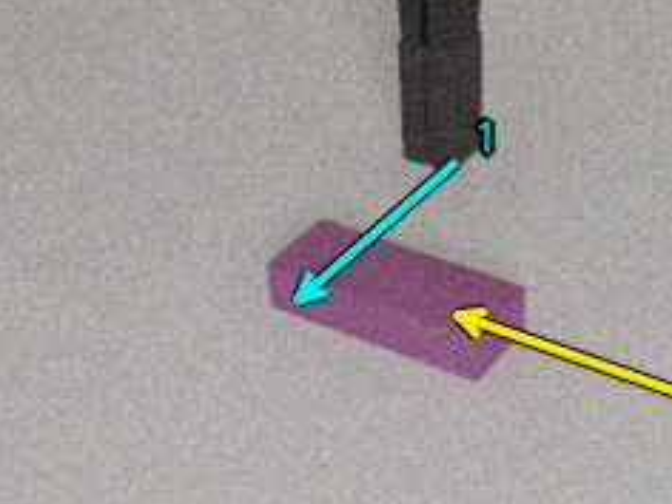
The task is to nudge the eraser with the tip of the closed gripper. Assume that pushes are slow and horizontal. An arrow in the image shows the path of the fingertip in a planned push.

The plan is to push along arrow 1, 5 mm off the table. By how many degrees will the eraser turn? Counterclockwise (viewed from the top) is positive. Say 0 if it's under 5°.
47
